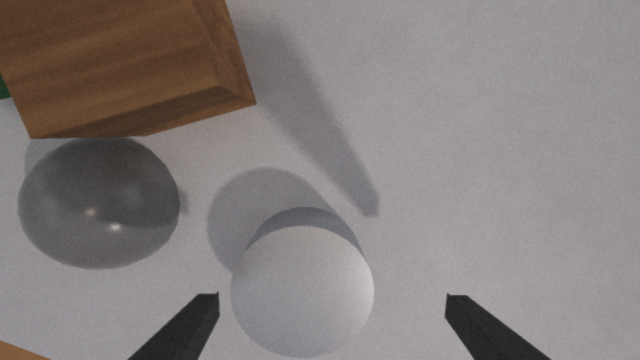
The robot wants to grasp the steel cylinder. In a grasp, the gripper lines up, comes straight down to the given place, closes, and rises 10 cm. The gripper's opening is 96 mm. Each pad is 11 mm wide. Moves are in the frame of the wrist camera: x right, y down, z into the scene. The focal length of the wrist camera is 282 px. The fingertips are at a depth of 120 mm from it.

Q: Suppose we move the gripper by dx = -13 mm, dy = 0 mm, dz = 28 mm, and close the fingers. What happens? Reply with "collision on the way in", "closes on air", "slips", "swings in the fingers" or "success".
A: success

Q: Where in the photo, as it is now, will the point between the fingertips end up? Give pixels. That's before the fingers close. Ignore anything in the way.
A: [306, 281]

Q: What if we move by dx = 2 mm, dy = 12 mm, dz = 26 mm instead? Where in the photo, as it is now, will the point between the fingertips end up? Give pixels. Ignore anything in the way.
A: [334, 306]

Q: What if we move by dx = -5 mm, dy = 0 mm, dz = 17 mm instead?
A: [322, 289]
